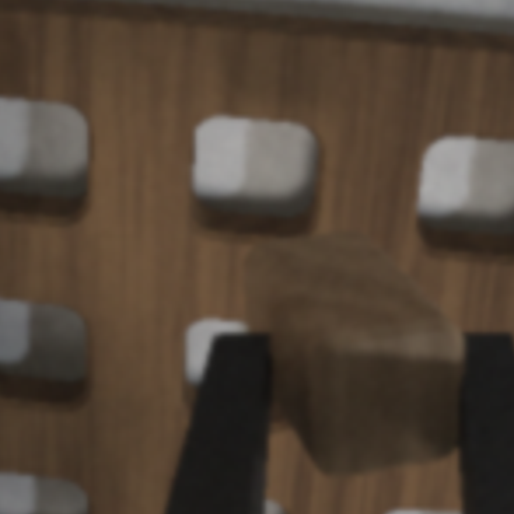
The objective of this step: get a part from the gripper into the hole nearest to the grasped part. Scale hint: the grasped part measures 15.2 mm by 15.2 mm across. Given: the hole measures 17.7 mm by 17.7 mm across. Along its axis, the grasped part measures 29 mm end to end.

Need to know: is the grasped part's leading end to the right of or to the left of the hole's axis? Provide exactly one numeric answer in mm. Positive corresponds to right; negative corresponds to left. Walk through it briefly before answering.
Tip at [309, 297], hole at [252, 181]
Gap along the axis ≈ 41.2 mm
Pushed straight in, it lands at [319, 151]
Its miss has a component of 62.8 px right
Scale that way ≈ 7.21 px/mm
Offset = 62.8 / 7.21 = 8.7 mm
Final answer: 8.7
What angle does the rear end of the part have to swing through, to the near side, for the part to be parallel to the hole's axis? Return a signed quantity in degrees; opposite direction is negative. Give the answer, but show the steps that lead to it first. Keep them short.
Tip at [309, 297]
20 mm back along its center line: [362, 366]
If it were straight, that would be at [302, 395]
The difference has a component of 29.7 px to the near side
At about 8.45 px/mm, that's 29.7 / 8.45 = 3.5 mm
Its rear end leans asin(3.5 / 20) = 10° that way, so its tip points to the far side
Final answer: -10
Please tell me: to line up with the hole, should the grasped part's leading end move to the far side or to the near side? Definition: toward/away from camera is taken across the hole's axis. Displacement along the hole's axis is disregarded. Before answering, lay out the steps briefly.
Tip at [309, 297], hole at [252, 181]
Gap along the axis ≈ 41.2 mm
Pushed straight in, it lands at [319, 151]
Its miss has a component of 38.6 px to the near side
Scale that way ≈ 6.58 px/mm
Offset = 38.6 / 6.58 = 5.9 mm
Final answer: Far side
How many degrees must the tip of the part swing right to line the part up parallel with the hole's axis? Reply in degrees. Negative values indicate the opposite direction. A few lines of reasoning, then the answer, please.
Tip at [309, 297]
20 mm back along its center line: [362, 366]
If it were straight, that would be at [302, 395]
The difference has a component of 55.5 px right
At about 10.07 px/mm, that's 55.5 / 10.07 = 5.5 mm
Its rear end leans asin(5.5 / 20) = 16° that way, so its tip points left
Final answer: 16
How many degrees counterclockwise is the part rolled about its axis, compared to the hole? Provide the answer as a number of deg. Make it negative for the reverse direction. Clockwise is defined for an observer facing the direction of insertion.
5
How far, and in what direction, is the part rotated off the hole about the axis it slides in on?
5 degrees counterclockwise
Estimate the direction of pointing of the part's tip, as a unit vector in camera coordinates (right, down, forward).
[-0.30, -0.23, 0.93]
